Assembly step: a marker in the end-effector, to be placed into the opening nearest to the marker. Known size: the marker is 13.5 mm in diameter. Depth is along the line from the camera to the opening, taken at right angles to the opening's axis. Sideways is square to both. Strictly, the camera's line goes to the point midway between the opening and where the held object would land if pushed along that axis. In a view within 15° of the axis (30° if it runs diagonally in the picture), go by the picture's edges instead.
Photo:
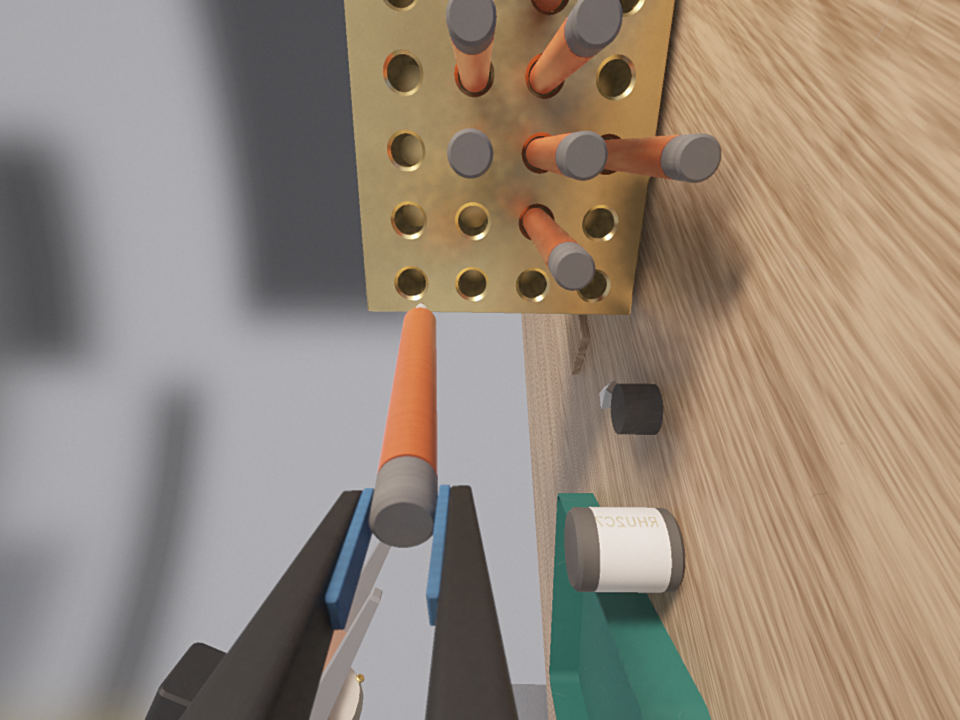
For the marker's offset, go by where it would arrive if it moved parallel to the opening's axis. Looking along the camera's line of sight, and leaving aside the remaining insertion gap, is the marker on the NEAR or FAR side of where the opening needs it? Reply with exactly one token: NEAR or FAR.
NEAR
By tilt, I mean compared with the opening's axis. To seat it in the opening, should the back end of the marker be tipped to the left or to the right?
left
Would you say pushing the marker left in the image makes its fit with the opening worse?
No
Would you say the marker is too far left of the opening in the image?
No
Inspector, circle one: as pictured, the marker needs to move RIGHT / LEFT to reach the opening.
Left
